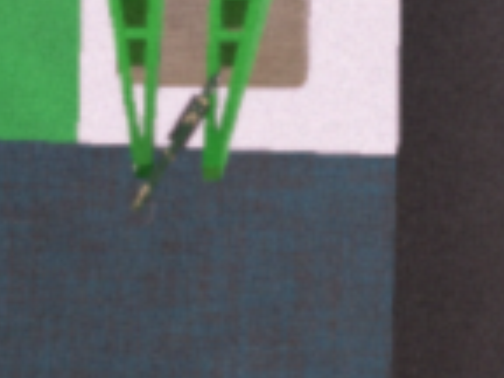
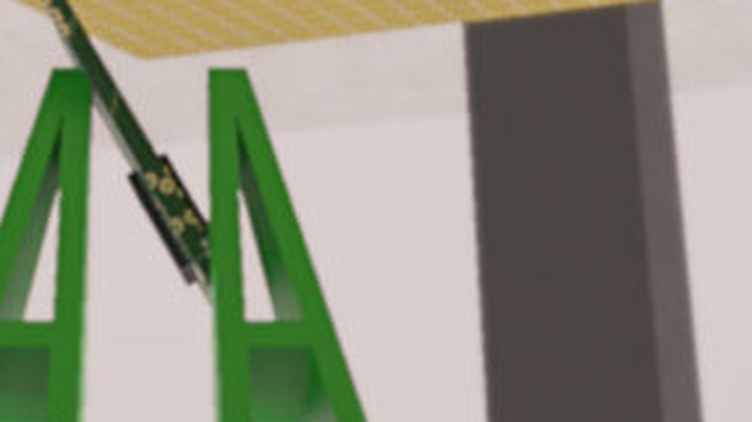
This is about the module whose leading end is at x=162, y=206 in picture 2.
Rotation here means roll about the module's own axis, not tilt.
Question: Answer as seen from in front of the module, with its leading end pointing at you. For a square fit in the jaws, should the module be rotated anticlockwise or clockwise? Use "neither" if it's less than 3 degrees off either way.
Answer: Anticlockwise
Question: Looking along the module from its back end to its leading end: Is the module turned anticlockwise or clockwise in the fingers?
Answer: Anticlockwise
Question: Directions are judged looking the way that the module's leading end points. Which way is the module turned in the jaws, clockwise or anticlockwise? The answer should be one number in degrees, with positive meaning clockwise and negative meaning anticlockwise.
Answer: -30
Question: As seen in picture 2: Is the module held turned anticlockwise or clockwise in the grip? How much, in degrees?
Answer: Anticlockwise, 30 degrees
